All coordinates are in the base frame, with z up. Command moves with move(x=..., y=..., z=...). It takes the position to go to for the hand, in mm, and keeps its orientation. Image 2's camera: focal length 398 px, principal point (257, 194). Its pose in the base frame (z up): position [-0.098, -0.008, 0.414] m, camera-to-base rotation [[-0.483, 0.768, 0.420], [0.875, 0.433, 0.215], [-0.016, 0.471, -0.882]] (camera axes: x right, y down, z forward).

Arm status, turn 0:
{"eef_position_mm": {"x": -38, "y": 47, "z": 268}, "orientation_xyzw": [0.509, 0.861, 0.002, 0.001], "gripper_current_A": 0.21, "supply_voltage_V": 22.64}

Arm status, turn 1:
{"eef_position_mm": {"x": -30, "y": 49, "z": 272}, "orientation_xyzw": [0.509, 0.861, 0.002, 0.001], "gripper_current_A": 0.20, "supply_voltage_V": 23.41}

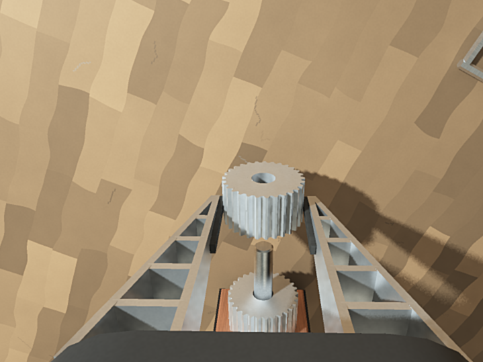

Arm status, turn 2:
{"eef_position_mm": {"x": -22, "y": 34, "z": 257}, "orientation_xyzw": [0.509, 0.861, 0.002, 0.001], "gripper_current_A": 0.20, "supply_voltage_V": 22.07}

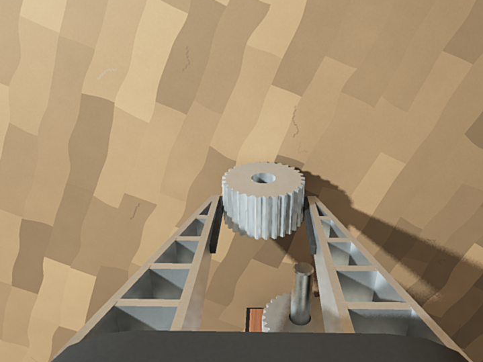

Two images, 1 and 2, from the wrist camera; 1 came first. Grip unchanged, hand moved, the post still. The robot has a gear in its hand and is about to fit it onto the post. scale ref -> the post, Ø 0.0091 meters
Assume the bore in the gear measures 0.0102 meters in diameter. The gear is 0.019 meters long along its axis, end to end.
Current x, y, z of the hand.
{"x": -22, "y": 34, "z": 257}

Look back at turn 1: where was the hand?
{"x": -30, "y": 49, "z": 272}

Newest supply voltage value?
22.07 V
